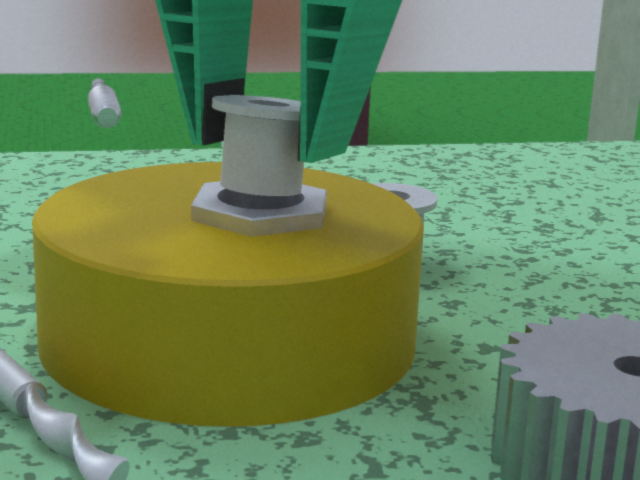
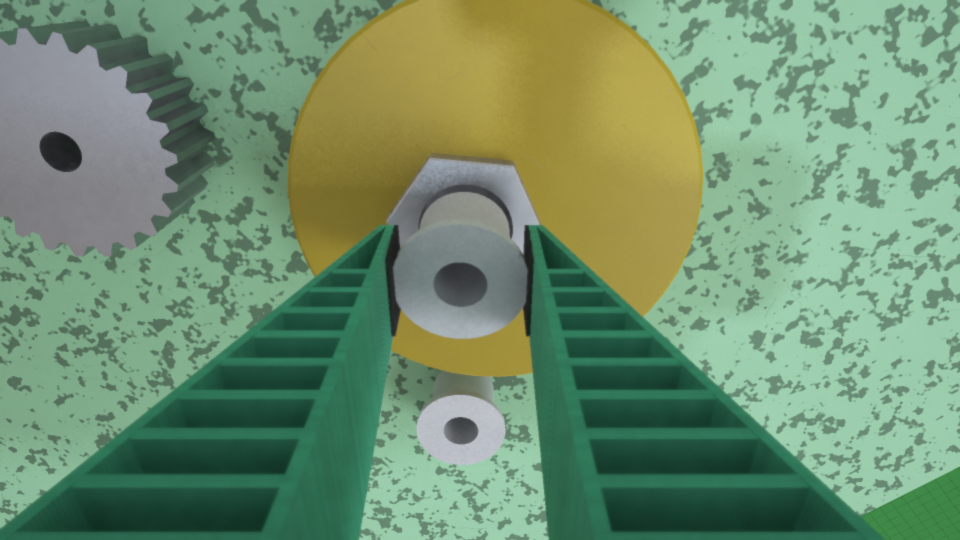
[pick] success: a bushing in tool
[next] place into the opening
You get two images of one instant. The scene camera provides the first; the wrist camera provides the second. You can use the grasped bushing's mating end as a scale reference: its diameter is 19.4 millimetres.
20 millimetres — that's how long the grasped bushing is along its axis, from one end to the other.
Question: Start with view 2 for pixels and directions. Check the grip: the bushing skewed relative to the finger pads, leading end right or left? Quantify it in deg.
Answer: 1° right
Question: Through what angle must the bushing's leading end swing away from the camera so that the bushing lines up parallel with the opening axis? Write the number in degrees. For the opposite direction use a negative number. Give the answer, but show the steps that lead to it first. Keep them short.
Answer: Leading end at (464, 232)
20 mm back along its center line: (460, 284)
If it were straight, that would be at (460, 273)
The difference has a component of 11.9 px away from the camera
At about 4.74 px/mm, that's 11.9 / 4.74 = 2.5 mm
Its tail end leans asin(2.5 / 20) = 7° that way, so its leading end points towards the camera
Final answer: 7
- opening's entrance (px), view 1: (260, 196)
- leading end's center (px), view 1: (260, 187)
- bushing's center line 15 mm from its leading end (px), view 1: (266, 124)
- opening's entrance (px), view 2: (465, 229)
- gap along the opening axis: 2.2 mm
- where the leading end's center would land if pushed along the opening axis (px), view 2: (465, 228)
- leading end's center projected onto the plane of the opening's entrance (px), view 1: (260, 196)
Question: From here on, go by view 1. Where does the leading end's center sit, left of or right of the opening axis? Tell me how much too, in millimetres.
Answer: 0.0 mm
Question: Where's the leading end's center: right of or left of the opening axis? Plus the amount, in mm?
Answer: 0.0 mm
